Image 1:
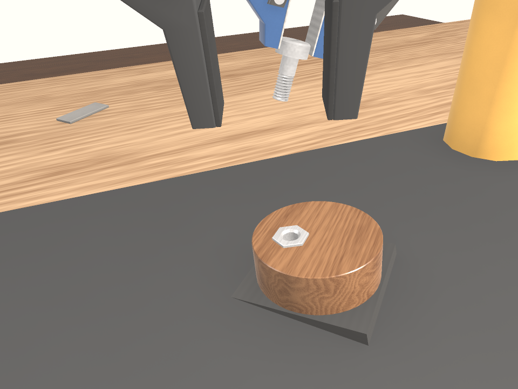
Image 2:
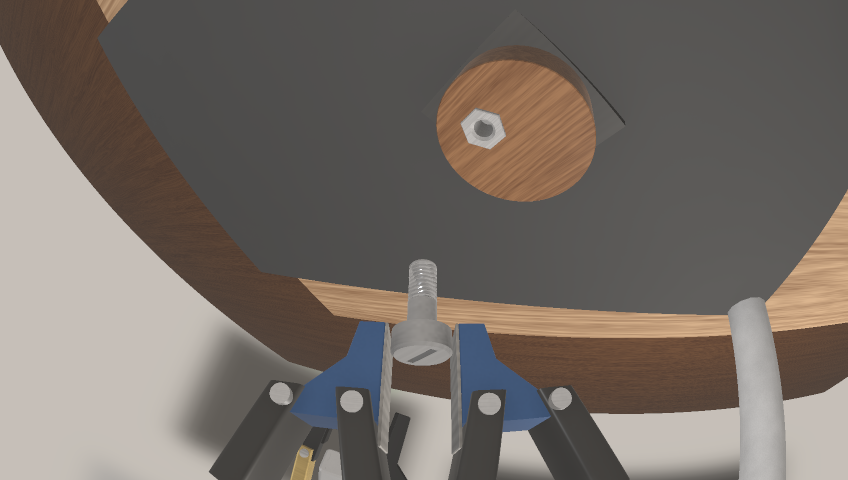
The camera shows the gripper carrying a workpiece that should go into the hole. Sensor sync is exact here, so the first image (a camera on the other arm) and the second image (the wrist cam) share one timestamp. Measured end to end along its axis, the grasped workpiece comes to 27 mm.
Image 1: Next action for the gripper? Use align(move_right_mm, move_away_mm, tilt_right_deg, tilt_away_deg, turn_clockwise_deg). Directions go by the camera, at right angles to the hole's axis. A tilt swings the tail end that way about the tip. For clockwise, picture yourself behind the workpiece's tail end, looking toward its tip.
align(-0.5, 0.9, -19, -3, 0)
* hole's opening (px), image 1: [290, 234]
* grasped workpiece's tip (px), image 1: [280, 99]
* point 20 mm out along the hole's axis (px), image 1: [288, 205]
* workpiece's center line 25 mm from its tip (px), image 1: [293, 45]
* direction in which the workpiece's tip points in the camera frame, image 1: [-0.22, 0.87, 0.44]
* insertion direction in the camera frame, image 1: [0.10, 0.86, 0.49]
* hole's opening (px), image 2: [482, 130]
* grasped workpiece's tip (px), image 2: [423, 266]
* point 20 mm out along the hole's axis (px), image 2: [472, 152]
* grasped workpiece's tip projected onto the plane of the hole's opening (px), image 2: [483, 131]
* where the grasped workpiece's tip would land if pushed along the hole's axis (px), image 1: [291, 235]
